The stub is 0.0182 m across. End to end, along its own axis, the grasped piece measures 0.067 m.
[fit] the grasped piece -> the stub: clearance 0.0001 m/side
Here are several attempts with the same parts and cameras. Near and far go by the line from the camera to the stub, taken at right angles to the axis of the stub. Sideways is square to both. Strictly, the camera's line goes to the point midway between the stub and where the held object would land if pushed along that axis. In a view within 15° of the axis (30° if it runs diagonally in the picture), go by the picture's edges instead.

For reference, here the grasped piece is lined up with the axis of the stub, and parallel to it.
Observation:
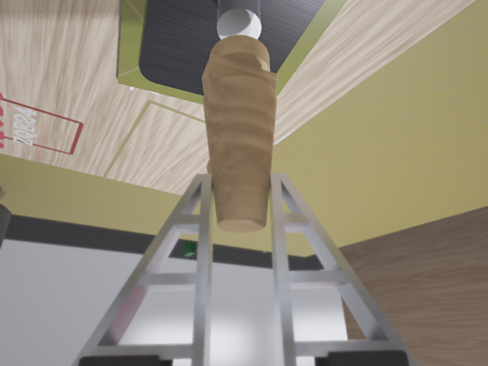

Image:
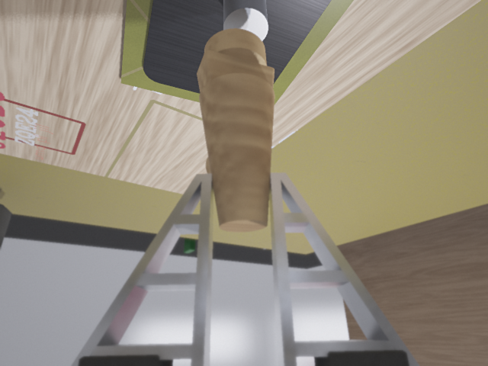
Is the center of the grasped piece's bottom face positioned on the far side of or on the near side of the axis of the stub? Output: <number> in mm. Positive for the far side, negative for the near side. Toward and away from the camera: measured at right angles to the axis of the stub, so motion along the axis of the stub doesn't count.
-2.2
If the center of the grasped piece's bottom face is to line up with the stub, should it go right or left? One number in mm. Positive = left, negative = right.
-4.5
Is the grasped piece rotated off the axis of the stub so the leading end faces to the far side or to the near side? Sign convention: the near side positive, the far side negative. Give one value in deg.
3
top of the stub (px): (245, 29)
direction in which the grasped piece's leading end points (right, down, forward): [-0.05, -0.92, 0.38]
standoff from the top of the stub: 16.0 mm

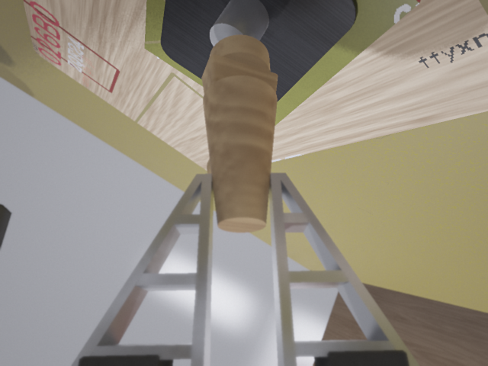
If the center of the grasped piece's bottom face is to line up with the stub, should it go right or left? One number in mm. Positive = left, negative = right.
6.2
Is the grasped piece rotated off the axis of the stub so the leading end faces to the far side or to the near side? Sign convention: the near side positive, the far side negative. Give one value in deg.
-17
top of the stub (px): (230, 44)
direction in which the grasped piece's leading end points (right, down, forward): [-0.02, -0.90, 0.44]
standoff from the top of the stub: 5.2 mm

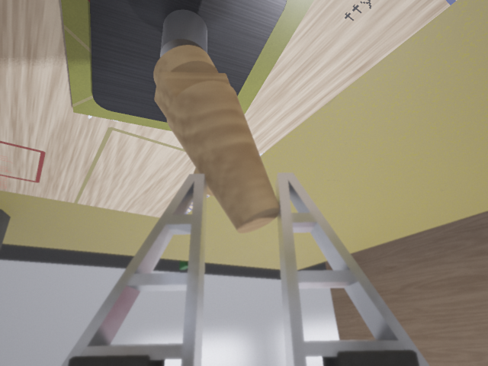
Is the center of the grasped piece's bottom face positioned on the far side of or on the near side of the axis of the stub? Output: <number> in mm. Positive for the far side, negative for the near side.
0.1
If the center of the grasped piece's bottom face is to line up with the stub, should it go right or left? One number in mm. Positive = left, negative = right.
-0.1
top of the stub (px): (184, 59)
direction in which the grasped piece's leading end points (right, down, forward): [-0.42, -0.81, 0.42]
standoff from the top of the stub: 6.9 mm

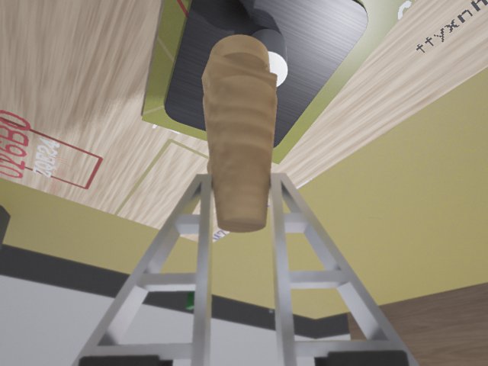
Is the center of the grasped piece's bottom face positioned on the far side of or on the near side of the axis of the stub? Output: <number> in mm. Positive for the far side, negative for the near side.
-8.5
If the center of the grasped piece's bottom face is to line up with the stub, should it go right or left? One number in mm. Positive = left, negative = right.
-10.8
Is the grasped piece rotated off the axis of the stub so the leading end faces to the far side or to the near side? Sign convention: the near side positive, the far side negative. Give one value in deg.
10
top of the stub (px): (265, 71)
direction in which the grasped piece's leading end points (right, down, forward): [-0.02, -0.90, 0.44]
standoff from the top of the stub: 6.3 mm

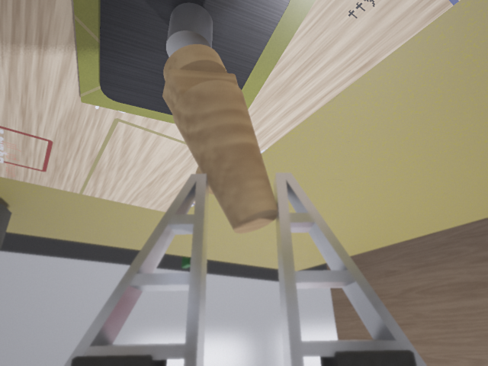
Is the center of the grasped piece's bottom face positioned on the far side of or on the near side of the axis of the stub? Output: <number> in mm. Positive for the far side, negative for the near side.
-0.6
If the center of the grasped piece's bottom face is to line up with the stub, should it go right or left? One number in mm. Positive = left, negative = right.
2.2
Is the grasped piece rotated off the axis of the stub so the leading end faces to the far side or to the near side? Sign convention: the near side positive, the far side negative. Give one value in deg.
-5
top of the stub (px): (189, 50)
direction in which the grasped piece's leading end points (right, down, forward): [-0.35, -0.82, 0.44]
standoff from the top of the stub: 11.2 mm

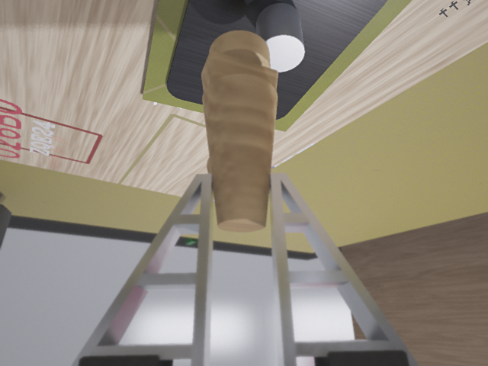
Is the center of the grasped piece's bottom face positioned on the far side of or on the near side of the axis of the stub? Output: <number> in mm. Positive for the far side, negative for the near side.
-3.7
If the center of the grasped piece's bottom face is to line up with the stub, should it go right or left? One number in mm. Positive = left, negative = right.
-15.9
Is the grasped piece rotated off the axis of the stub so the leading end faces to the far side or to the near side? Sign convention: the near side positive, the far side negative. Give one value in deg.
0
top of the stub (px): (280, 55)
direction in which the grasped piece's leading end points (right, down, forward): [-0.02, -0.92, 0.40]
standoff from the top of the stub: 2.4 mm

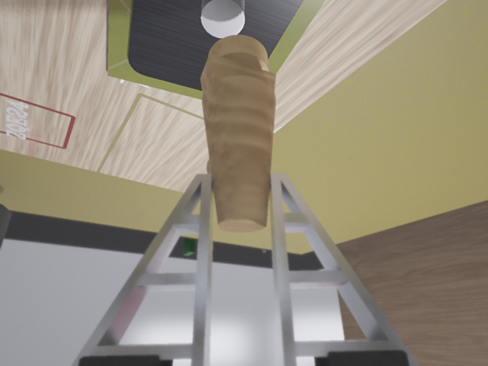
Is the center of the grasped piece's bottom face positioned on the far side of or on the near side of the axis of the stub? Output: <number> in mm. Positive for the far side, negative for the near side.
0.1
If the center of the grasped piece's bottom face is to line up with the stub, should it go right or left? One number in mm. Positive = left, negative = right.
6.1
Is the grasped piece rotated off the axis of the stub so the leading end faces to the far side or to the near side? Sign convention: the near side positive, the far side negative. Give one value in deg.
0
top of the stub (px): (222, 19)
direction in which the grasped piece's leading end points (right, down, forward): [-0.03, -0.90, 0.44]
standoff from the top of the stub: 23.0 mm
